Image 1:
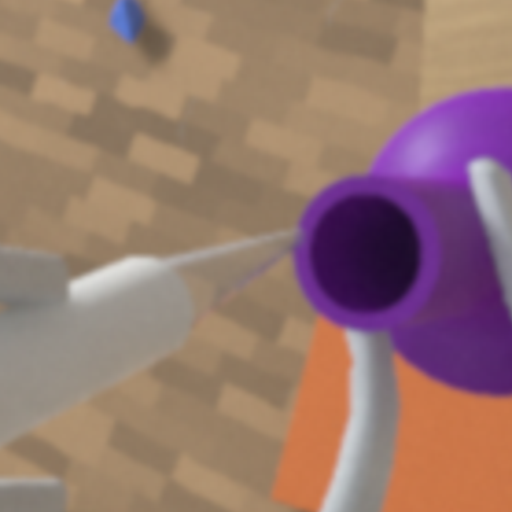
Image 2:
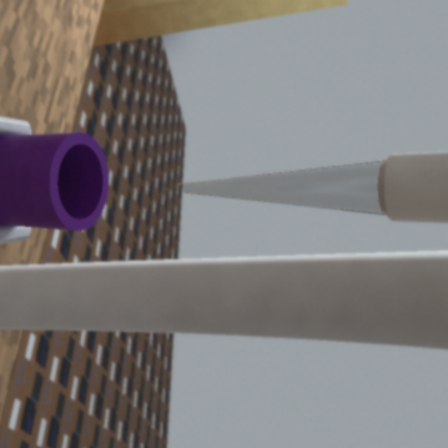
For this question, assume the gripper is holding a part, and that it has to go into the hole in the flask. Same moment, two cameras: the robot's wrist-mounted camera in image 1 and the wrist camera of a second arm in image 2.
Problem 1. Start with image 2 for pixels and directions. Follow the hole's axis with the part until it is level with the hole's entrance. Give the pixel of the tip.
[88, 186]

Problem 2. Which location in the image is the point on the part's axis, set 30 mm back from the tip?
[363, 187]

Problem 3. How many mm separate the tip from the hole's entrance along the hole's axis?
18.6 mm

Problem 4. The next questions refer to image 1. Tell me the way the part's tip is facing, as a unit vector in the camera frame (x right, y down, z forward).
[0.37, -0.26, 0.89]

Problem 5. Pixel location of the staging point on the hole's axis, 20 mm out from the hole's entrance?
[292, 259]

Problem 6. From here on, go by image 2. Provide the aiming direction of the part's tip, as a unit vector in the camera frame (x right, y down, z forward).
[-0.76, 0.01, 0.65]

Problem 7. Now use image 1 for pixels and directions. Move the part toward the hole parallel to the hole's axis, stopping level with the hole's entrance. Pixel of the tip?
[365, 233]

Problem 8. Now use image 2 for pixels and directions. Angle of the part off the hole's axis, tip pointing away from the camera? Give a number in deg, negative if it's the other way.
9.3

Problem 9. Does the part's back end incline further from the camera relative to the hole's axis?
No

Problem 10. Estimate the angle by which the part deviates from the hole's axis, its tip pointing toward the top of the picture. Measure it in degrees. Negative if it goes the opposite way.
-1.2

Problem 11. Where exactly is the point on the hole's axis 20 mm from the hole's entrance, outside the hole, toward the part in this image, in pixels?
[179, 183]

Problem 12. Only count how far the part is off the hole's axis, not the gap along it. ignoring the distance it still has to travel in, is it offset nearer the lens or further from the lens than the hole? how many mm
further from the lens, 2.2 mm

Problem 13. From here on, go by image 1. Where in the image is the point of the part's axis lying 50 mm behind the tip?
[44, 355]

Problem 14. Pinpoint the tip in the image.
[298, 236]

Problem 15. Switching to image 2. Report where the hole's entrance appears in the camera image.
[81, 181]

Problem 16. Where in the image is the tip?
[177, 188]

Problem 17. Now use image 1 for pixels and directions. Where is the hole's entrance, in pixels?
[364, 253]
